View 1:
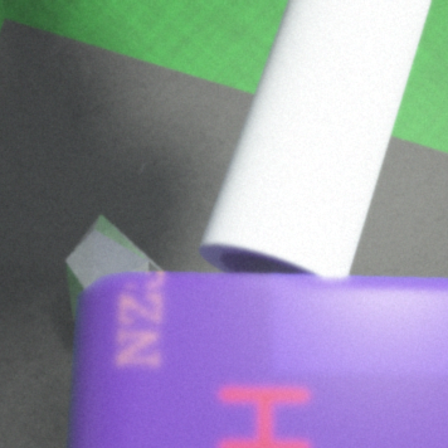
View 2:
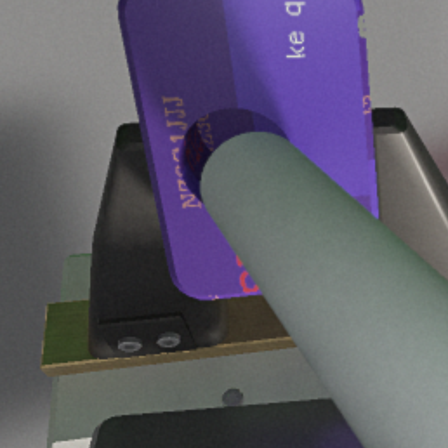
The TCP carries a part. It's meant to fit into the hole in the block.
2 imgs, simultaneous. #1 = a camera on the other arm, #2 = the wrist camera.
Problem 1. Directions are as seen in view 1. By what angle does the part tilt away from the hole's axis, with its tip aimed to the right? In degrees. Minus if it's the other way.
-18
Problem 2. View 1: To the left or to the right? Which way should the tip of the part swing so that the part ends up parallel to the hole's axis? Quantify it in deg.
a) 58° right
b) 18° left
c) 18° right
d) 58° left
c
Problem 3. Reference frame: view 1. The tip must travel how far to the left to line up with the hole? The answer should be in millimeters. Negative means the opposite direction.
2.8
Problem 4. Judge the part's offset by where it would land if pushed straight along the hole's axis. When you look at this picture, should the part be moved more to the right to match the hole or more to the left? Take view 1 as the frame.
left
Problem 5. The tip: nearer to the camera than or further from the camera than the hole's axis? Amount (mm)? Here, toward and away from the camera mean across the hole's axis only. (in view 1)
Nearer, 1.6 mm
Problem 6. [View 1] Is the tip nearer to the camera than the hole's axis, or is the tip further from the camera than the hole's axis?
Nearer
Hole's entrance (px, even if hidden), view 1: [242, 325]
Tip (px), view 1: [269, 274]
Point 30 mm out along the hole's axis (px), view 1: [245, 75]
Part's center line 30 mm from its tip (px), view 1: [348, 35]
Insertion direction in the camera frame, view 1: [-0.01, 0.98, -0.20]
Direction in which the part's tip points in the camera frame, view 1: [-0.31, 0.93, -0.18]
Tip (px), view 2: [257, 184]
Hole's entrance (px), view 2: [238, 163]
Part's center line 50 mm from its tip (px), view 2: [401, 349]
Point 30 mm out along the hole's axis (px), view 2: [221, 241]
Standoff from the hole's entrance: 5.3 mm
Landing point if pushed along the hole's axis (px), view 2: [258, 173]
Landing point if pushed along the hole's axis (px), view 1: [269, 323]
